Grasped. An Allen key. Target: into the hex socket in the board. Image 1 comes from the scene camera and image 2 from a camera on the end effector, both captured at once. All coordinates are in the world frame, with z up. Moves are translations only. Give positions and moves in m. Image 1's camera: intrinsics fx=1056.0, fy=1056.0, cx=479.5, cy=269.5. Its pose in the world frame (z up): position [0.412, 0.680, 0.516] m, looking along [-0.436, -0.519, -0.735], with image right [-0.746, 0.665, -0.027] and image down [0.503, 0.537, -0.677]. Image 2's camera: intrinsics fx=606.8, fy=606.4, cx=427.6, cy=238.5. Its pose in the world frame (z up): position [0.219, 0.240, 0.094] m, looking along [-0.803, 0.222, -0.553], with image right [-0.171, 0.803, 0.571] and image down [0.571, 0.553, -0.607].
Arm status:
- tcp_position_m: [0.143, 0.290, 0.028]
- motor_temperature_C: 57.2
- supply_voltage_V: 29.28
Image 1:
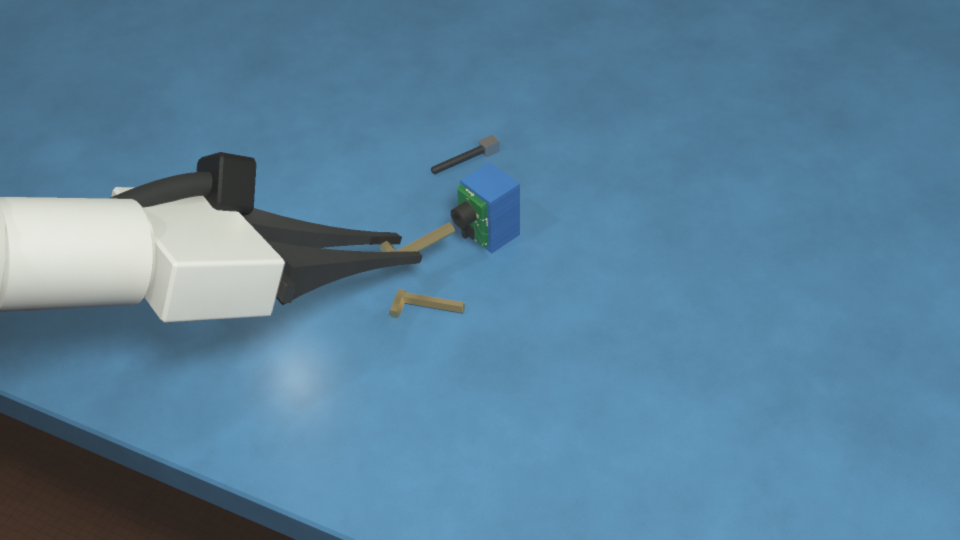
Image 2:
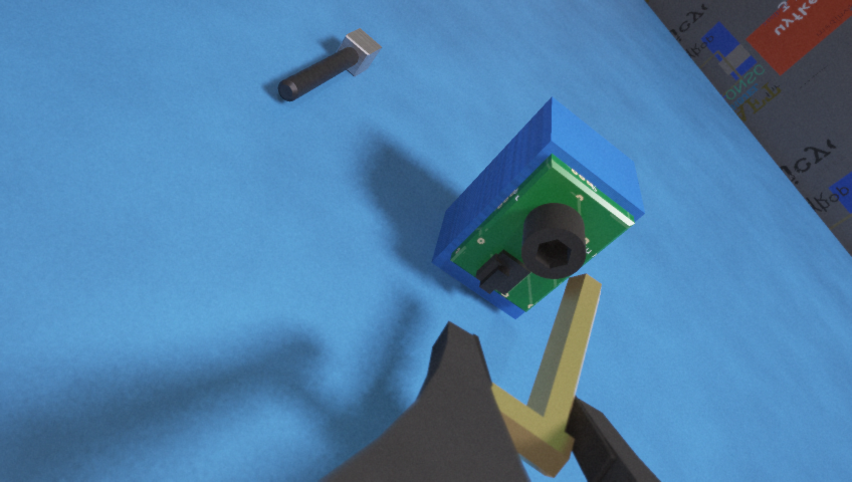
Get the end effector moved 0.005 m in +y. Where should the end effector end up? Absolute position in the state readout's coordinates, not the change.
[0.143, 0.295, 0.028]
